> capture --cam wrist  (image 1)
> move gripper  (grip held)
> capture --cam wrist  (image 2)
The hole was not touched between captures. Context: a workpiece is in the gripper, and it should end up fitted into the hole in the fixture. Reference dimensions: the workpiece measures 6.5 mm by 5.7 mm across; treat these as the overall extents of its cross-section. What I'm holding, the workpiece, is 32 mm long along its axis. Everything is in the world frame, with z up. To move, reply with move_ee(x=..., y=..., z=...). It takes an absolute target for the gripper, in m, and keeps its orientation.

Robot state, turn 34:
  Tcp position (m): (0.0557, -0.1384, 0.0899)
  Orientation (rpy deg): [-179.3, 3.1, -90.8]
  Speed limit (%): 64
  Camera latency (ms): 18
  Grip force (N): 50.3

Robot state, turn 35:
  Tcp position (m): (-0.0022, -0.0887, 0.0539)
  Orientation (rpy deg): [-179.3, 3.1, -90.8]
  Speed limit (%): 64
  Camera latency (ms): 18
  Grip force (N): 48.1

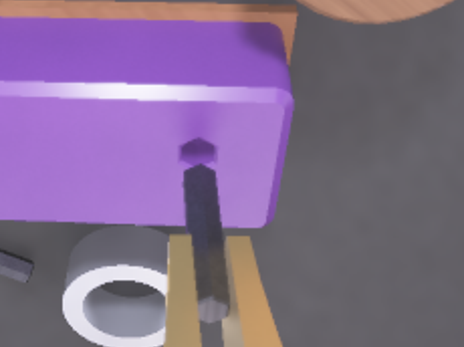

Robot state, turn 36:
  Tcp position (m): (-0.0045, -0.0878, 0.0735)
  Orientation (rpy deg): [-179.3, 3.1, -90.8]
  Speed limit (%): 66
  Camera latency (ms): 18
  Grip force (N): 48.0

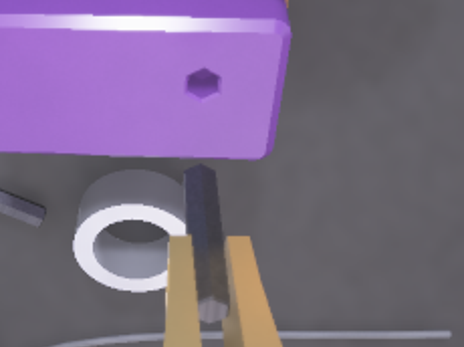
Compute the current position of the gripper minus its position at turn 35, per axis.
(-0.0023, 0.0009, 0.0196)
